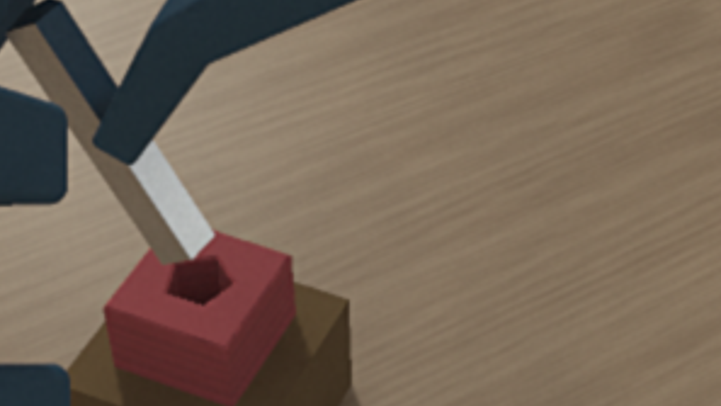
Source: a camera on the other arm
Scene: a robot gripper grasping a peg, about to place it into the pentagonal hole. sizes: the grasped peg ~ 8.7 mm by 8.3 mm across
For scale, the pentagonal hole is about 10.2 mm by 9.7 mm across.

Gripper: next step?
Tilt the peg's top 23.0° right and 17.7° to the near side, pivoting on its tip. Twist it 7.1° clockwise, as seen from its top. Shift the peg 1.0 mm right and 6.4 mm to the far side. Then slide it straight in.
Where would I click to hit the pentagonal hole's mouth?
[198, 279]
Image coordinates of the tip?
[187, 246]
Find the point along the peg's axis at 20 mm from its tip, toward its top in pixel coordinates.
[114, 137]
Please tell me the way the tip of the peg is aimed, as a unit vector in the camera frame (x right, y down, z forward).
[0.40, 0.75, 0.53]
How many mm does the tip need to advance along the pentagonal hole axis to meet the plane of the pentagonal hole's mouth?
13.9 mm
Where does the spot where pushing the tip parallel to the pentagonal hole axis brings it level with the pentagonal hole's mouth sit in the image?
[196, 310]
